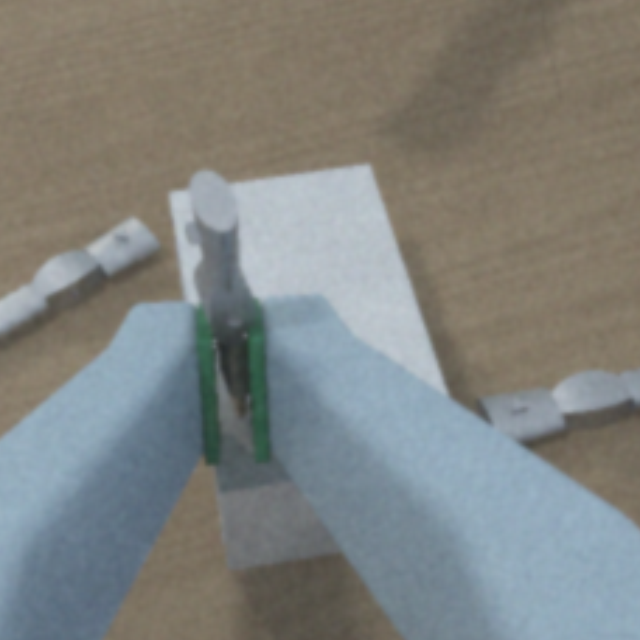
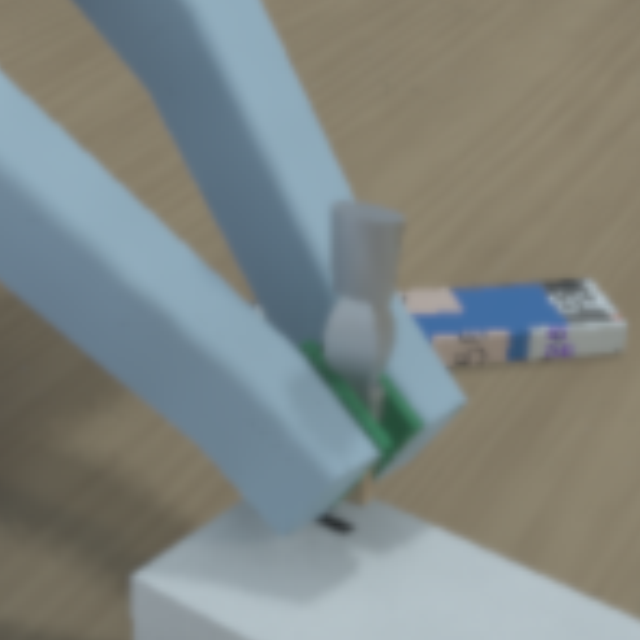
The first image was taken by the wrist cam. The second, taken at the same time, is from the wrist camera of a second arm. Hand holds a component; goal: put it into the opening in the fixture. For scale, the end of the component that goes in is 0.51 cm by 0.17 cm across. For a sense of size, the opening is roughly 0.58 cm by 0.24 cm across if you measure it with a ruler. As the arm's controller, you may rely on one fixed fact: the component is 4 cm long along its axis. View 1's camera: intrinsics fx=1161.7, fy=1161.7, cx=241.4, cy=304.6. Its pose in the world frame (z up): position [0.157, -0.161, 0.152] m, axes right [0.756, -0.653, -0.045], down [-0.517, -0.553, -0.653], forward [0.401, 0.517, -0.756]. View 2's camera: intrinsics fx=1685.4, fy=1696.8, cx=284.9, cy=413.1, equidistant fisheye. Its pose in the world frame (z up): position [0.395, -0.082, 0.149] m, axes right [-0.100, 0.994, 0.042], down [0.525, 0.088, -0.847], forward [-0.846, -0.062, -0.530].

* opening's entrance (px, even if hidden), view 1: (265, 409)
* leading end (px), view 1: (238, 403)
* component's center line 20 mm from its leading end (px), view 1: (227, 314)
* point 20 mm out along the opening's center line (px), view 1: (260, 315)
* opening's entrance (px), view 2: (332, 523)
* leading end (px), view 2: (350, 499)
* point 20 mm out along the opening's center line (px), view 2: (341, 390)
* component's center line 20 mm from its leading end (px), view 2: (358, 363)
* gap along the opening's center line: 1.9 mm
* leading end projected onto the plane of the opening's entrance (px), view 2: (350, 511)
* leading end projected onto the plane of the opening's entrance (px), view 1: (239, 411)

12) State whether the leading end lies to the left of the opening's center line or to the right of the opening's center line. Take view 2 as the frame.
right

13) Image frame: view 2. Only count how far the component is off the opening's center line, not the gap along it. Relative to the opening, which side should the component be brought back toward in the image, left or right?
Left

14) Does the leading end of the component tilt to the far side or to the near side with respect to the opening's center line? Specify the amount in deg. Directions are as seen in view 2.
2° to the near side

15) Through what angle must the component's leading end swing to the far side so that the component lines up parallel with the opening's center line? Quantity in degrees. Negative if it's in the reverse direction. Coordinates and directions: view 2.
2

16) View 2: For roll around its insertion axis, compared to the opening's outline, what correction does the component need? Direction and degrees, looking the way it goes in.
Clockwise 9°

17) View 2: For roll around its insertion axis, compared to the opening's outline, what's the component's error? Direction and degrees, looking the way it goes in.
Counterclockwise 9°

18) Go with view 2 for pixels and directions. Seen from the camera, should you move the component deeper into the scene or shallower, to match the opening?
Shallower
